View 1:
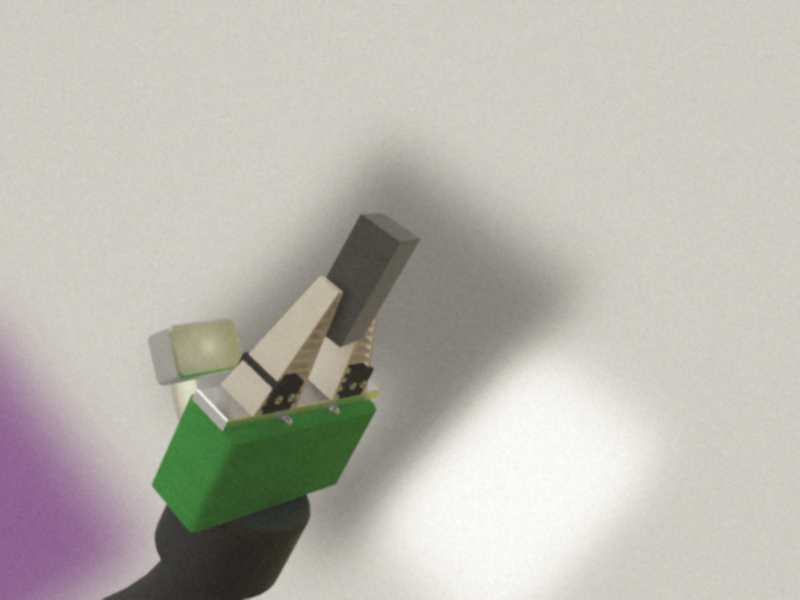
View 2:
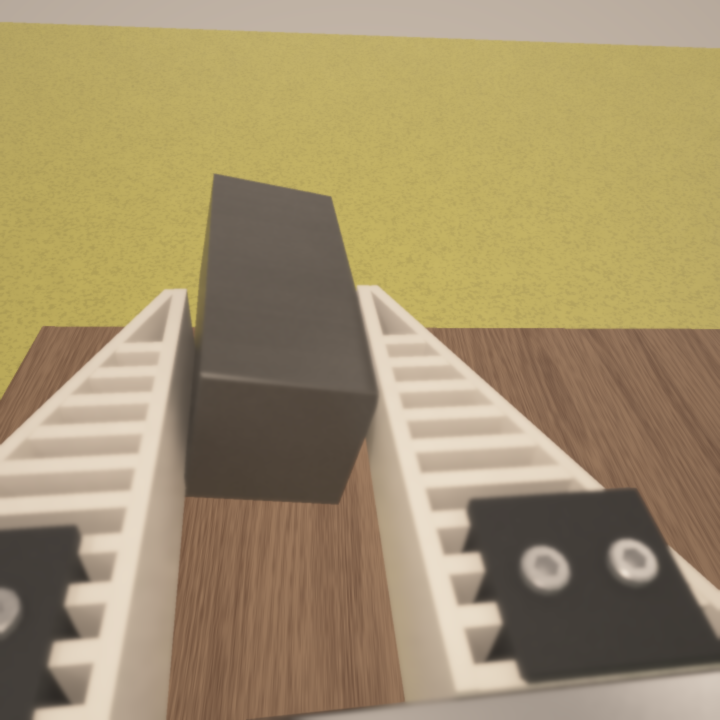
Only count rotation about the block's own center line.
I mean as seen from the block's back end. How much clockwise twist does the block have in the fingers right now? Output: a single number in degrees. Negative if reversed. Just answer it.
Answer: 12.3
